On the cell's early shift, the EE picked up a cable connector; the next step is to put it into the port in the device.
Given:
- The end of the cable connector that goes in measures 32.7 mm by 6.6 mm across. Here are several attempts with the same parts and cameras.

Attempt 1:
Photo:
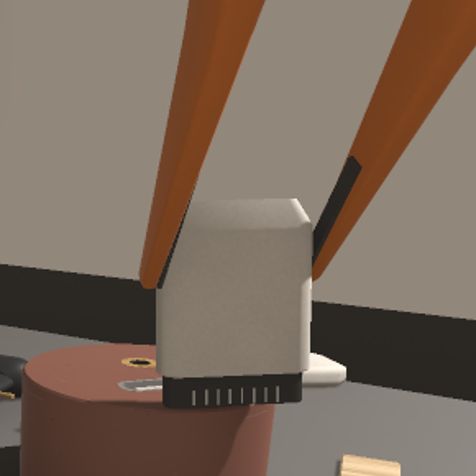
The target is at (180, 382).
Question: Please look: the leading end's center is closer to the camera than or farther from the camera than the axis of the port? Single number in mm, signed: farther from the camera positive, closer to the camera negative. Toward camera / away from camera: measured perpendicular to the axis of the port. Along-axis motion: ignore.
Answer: -20
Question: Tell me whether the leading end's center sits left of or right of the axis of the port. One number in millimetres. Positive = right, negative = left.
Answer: 13
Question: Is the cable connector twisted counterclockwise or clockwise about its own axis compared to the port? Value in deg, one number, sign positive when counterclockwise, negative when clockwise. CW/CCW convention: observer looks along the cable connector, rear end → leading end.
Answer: -19.6
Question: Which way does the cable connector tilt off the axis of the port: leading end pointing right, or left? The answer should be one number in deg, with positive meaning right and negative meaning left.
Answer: 5.3

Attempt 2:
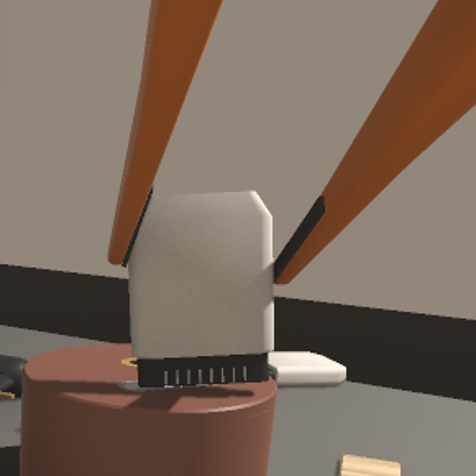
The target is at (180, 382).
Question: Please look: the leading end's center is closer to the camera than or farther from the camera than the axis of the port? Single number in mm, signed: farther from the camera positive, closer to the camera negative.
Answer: -7
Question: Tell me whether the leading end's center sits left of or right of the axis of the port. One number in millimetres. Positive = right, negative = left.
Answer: 6
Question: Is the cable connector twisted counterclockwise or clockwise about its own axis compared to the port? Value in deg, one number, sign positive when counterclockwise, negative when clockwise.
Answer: -22.1
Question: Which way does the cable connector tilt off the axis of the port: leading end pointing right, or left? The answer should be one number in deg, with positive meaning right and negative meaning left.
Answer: 6.8

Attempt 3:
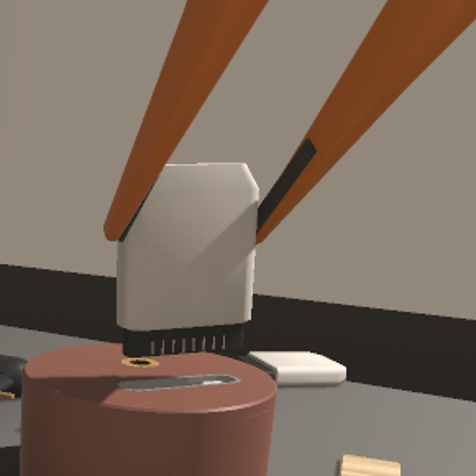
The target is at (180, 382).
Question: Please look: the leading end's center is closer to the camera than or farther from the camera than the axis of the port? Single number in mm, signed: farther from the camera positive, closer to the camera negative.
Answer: 0
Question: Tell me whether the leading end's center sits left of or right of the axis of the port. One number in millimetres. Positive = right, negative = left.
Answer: 0
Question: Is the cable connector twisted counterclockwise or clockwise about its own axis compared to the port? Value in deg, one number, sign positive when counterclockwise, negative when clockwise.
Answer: -8.3
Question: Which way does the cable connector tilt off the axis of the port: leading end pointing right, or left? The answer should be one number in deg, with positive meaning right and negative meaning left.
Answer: 2.8

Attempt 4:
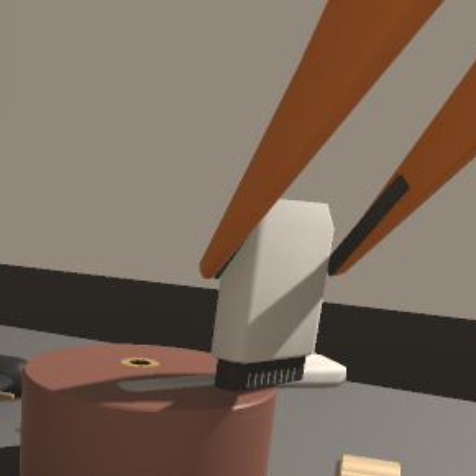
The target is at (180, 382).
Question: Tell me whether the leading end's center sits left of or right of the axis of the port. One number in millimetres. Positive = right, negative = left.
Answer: 20
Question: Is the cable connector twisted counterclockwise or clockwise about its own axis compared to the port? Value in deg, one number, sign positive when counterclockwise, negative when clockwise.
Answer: 16.6
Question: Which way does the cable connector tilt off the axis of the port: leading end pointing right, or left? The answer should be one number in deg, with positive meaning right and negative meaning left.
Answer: -1.6

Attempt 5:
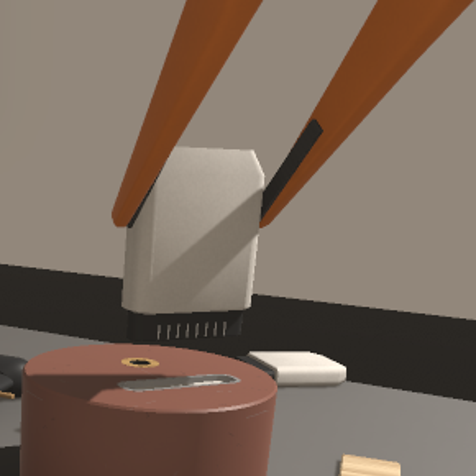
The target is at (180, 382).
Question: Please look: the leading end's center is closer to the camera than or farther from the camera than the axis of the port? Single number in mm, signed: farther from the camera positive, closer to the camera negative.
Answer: 0
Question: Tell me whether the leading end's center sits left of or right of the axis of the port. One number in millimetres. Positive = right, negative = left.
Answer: 0
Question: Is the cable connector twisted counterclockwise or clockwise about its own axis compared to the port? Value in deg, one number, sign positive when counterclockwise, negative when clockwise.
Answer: 0.0
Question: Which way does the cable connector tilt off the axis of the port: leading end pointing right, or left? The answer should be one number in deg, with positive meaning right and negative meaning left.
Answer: 0.0

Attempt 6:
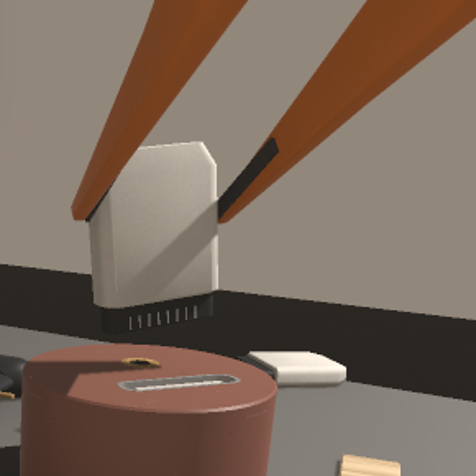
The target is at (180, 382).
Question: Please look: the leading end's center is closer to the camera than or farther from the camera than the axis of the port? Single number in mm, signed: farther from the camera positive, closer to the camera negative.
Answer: 13
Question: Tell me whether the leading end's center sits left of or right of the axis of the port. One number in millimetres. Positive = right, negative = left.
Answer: -7
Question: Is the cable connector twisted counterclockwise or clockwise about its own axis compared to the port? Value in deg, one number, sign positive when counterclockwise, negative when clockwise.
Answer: -2.5
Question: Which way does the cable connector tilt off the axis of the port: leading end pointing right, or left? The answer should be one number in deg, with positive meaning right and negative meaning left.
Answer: 6.3

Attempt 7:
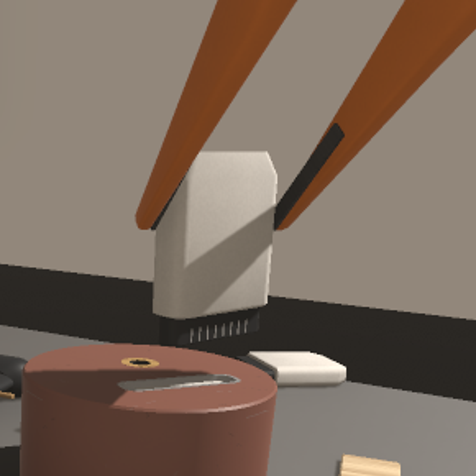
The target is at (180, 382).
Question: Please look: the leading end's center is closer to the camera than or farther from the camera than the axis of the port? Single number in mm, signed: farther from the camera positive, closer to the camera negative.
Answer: 5
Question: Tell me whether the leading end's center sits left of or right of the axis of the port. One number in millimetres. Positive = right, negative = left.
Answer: 6
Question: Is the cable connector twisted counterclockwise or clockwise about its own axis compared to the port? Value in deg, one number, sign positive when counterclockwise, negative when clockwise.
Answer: 11.1
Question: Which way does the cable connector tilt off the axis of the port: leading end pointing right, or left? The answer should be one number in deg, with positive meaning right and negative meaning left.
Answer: 2.0

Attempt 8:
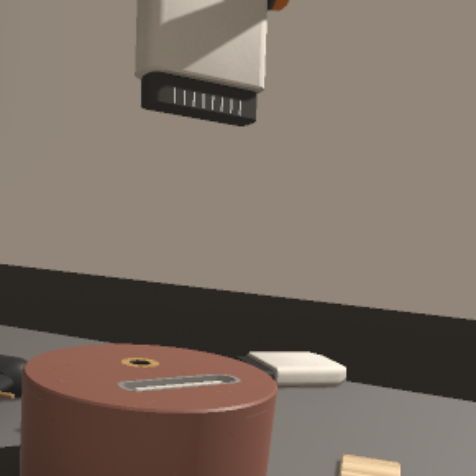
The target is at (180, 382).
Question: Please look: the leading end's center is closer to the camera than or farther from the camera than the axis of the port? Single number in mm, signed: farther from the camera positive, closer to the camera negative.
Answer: 9
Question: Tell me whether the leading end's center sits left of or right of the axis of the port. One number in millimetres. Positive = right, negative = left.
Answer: -1
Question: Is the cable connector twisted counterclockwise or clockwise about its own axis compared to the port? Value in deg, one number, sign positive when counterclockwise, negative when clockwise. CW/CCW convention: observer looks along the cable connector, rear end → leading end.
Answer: 1.9
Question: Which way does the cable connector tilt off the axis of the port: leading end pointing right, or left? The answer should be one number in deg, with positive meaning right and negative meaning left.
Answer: 3.1
